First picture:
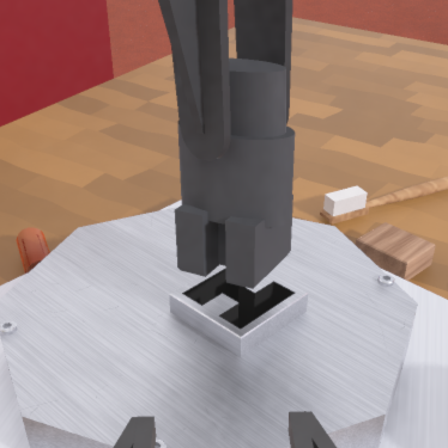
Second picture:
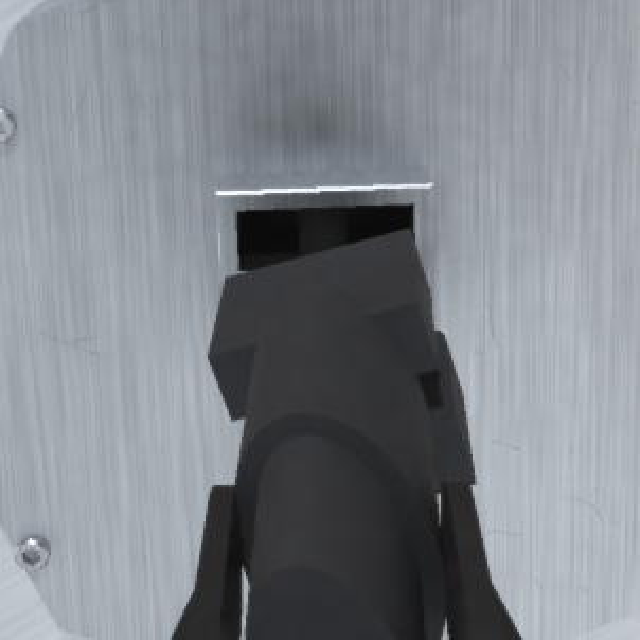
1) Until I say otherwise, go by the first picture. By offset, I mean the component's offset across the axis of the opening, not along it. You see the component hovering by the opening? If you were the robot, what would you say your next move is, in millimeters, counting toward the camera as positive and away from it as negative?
-1.6 mm

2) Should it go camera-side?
No.

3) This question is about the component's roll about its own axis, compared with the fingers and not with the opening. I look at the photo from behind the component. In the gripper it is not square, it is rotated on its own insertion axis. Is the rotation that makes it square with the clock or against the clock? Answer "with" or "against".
with

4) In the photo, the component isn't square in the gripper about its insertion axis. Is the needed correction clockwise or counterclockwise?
Clockwise

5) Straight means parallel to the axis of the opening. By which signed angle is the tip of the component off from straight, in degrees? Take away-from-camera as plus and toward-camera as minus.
-6°

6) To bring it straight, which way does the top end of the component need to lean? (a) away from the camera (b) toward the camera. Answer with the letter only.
b

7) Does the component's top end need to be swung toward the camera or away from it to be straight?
The top end needs to be swung toward the camera.

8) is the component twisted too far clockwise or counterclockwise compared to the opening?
counterclockwise

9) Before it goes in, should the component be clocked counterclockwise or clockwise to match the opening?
clockwise

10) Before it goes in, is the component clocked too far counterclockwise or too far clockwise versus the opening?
counterclockwise

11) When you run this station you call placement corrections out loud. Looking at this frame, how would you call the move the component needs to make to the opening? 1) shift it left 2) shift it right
2

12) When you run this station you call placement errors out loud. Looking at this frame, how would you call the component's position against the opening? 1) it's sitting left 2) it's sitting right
1
